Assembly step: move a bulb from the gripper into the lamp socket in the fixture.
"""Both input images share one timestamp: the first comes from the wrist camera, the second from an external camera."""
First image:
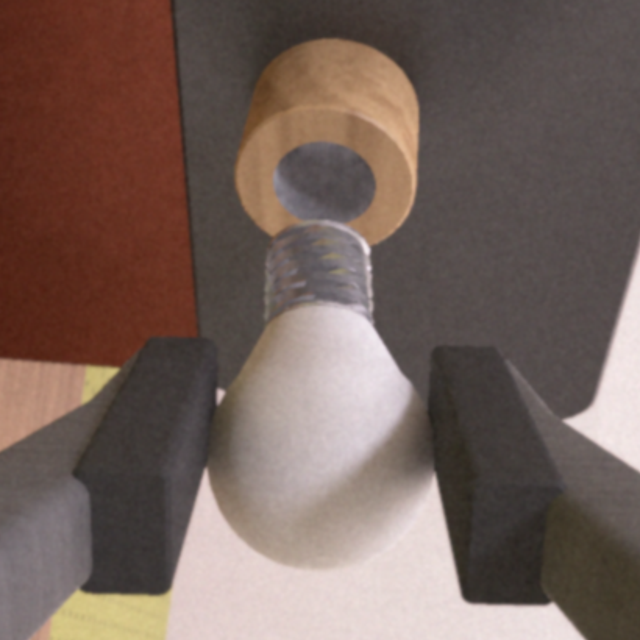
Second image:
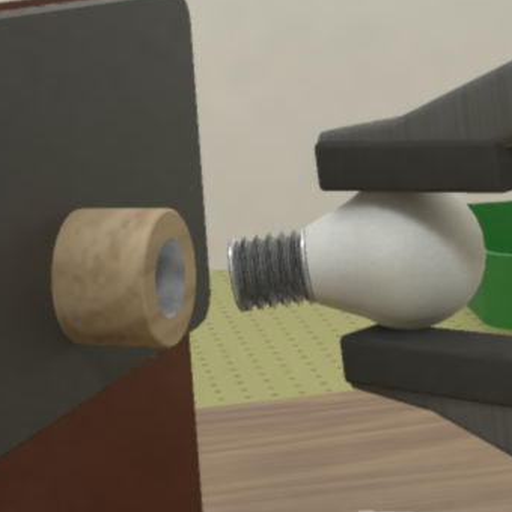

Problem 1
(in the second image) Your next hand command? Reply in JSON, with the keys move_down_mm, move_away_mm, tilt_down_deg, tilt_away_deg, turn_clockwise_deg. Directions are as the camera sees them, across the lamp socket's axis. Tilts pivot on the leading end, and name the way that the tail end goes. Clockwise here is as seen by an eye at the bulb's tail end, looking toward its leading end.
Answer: {"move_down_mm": 0.7, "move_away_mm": -2.0, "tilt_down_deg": 9, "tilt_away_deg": -11, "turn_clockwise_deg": 0}
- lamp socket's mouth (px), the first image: (324, 185)
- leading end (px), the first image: (317, 250)
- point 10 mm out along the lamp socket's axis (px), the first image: (317, 229)
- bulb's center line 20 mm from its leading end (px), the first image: (319, 378)
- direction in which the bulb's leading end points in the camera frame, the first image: [-0.03, -0.82, 0.57]
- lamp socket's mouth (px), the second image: (170, 277)
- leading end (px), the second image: (235, 275)
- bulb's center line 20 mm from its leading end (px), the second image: (346, 260)
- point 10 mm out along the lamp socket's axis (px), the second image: (222, 279)
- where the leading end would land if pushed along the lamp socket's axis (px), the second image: (175, 274)
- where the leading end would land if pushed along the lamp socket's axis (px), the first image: (325, 197)

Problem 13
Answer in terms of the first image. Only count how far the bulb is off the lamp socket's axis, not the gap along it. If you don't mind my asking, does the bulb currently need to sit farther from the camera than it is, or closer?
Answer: closer

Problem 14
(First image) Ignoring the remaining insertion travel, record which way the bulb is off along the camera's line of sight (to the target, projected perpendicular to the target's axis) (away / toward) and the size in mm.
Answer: Away, 2.1 mm
